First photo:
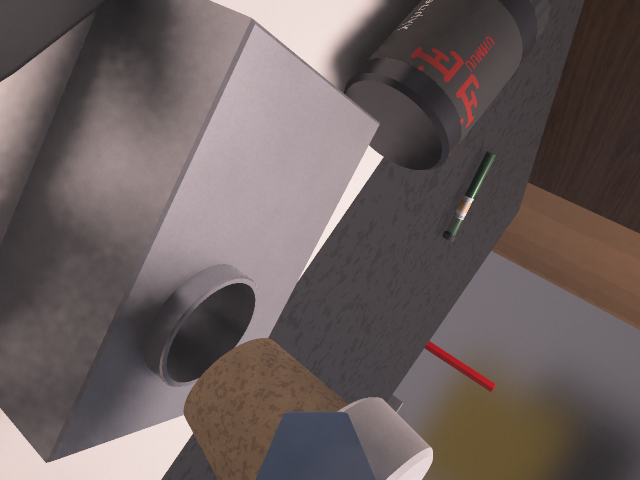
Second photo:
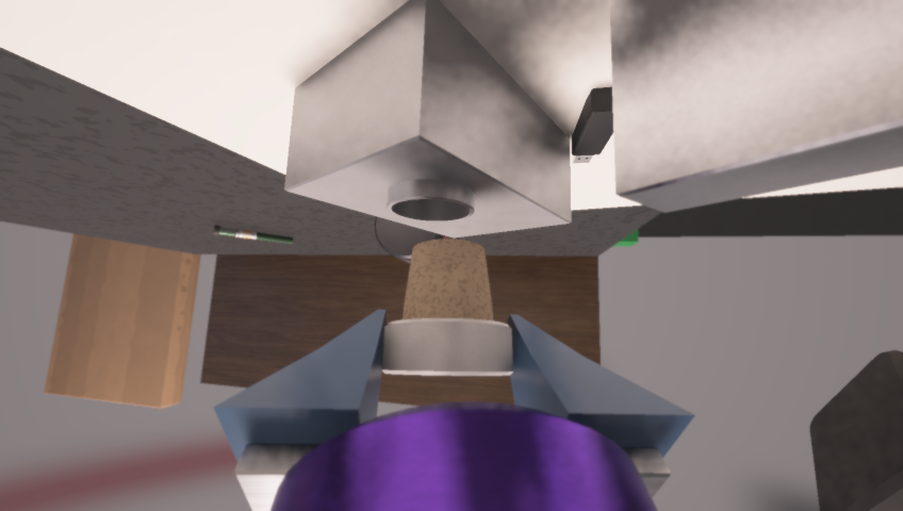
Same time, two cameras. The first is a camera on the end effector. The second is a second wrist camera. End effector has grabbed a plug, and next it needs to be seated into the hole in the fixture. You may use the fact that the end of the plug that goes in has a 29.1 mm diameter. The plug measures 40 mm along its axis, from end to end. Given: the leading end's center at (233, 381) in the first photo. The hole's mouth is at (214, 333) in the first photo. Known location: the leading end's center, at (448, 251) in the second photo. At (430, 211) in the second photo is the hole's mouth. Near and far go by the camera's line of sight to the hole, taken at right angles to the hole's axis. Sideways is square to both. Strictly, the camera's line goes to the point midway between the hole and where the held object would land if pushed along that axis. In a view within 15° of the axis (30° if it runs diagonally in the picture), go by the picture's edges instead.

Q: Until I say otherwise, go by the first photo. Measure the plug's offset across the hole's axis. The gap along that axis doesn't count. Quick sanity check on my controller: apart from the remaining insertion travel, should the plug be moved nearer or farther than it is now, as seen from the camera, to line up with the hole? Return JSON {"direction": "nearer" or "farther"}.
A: {"direction": "farther"}
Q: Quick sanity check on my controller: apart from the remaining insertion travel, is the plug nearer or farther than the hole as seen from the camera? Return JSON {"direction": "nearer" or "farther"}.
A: {"direction": "nearer"}
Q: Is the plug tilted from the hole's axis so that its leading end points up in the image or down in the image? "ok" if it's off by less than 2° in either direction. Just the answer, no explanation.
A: up
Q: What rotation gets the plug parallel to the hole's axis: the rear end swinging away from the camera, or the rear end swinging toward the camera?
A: away
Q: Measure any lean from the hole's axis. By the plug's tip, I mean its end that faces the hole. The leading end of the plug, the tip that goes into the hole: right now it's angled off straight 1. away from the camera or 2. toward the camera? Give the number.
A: 1
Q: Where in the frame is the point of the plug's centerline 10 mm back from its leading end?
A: (260, 414)
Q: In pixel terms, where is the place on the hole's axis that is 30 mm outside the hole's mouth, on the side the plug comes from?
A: (304, 406)
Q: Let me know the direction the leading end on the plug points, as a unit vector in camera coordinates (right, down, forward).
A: [-0.66, -0.56, 0.50]
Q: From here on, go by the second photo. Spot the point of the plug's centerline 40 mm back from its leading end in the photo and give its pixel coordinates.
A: (447, 372)
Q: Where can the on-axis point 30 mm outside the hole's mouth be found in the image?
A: (427, 291)
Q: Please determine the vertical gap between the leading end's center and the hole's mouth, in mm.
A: 16.1 mm
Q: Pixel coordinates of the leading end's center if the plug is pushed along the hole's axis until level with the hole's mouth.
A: (450, 206)
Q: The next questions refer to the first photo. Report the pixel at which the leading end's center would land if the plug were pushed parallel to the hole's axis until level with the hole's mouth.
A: (185, 340)
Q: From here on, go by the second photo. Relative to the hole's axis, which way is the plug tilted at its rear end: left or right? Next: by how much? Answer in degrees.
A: right, 1°
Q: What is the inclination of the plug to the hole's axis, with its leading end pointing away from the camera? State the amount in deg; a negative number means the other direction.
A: 9
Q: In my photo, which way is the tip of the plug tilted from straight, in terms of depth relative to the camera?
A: Away from the camera
